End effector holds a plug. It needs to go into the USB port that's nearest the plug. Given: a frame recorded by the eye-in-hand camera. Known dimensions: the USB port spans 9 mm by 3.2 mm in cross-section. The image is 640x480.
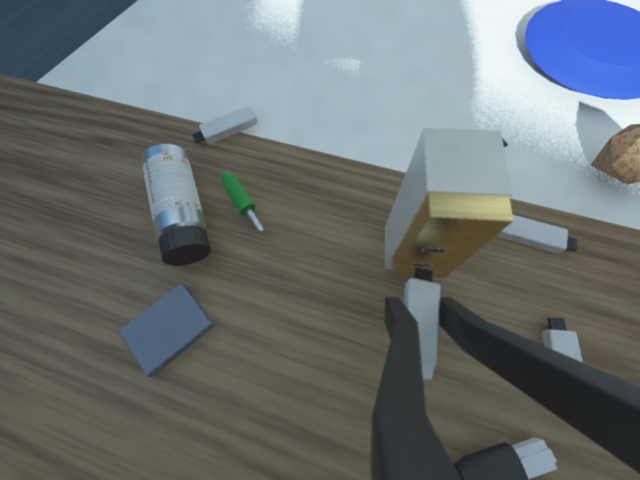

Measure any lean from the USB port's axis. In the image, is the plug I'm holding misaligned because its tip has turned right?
Yes
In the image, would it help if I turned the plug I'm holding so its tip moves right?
No
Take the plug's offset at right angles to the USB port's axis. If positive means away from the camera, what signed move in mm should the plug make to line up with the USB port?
+3.2 mm
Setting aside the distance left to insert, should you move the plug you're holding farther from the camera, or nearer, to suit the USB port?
Farther
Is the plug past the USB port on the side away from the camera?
No
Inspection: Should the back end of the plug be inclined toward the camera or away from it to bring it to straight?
The back end should be inclined 6° away from the camera.
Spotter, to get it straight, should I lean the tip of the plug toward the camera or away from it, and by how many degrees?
Toward the camera, 6°
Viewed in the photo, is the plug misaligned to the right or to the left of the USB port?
Right
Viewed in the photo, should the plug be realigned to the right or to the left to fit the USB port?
Left
